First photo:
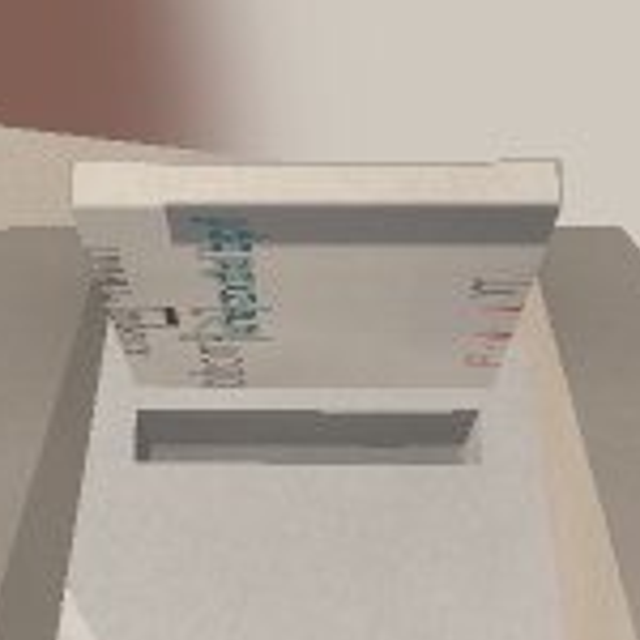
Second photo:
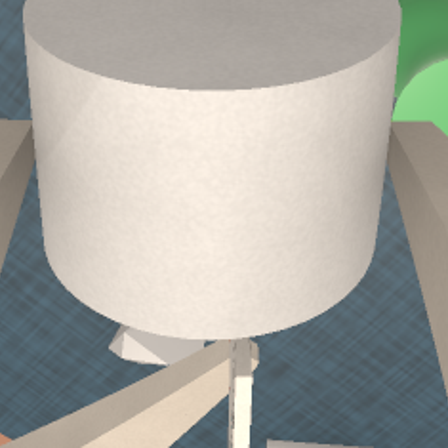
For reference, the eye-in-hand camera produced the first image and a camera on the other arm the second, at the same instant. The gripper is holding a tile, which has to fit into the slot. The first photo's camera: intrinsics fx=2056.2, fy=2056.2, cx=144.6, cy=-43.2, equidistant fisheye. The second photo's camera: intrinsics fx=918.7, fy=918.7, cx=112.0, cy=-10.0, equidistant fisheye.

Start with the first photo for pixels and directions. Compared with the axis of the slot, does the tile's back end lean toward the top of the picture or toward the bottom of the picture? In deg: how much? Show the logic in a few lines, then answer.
Tip at (314, 372)
50 mm back along its center line: (315, 185)
If it were straight, that would be at (322, 204)
The difference has a component of 18.7 px toward the top of the picture
At about 16.08 px/mm, that's 18.7 / 16.08 = 1.2 mm
Its back end leans asin(1.2 / 50) = 1° that way, so its tip points toward the bottom of the picture
Answer: up, 1°
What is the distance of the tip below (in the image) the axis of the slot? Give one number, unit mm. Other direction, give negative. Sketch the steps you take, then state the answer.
Tip at (314, 372), slot at (308, 437)
Gap along the axis ≈ 18.0 mm
Pushed straight in, it lands at (312, 411)
Its miss has a component of 26.0 px toward the top of the picture
Scale that way ≈ 10.74 px/mm
Offset = 26.0 / 10.74 = 2.4 mm
Answer: -2.4
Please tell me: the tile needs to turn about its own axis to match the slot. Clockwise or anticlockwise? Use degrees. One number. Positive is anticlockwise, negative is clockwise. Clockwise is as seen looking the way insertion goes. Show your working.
Across its tip, its midline runs from (137, 370) to (491, 371)
Matched to the slot, that would run from (137, 370) to (491, 371)
So it's rolled about 0°
Answer: 0
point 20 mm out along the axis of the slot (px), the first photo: (309, 396)
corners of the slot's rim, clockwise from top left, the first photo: (135, 408), (480, 410), (481, 464), (134, 462)
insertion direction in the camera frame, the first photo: [0.07, 0.39, 0.92]
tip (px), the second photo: (241, 320)
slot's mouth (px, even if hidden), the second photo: (230, 245)
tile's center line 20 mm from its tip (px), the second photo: (239, 394)
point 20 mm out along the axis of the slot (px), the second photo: (227, 329)
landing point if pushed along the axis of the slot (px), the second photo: (245, 243)
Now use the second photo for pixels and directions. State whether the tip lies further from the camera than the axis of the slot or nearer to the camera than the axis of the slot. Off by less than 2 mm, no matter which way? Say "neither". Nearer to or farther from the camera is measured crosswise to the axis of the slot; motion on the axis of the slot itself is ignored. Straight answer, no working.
neither
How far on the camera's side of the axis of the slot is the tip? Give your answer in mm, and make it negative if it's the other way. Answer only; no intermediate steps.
-0.5
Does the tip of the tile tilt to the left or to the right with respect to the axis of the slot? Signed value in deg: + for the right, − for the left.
-1
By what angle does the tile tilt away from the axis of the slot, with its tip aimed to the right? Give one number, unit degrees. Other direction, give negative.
-1
